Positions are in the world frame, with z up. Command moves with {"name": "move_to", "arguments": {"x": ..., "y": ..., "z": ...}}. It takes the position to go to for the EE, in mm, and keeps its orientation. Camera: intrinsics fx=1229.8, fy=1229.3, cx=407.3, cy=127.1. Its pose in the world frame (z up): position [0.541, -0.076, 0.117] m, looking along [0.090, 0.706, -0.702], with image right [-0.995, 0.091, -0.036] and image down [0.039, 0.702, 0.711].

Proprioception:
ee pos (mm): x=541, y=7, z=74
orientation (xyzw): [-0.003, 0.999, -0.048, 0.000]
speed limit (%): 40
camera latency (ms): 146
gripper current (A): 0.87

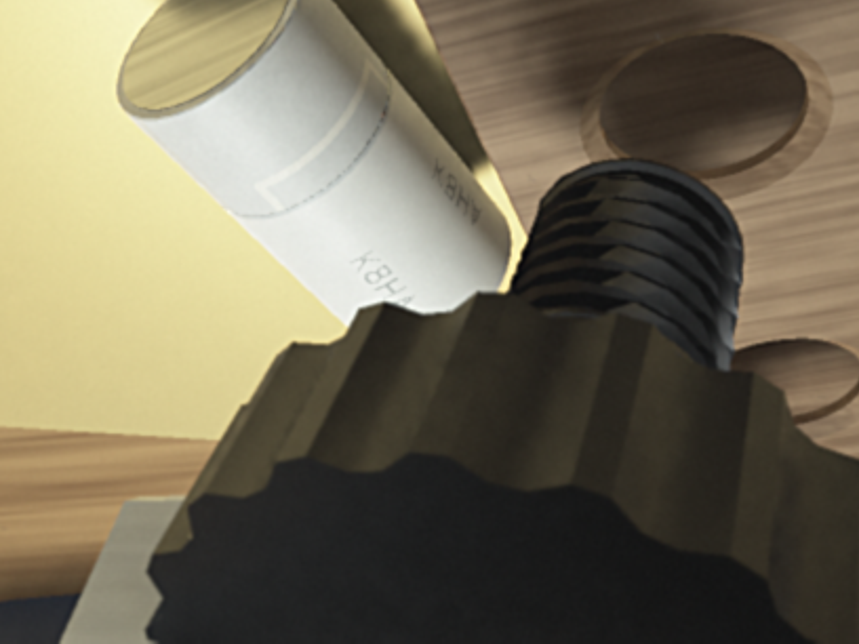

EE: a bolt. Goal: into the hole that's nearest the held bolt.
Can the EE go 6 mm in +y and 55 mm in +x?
{"name": "move_to", "arguments": {"x": 596, "y": 13, "z": 74}}
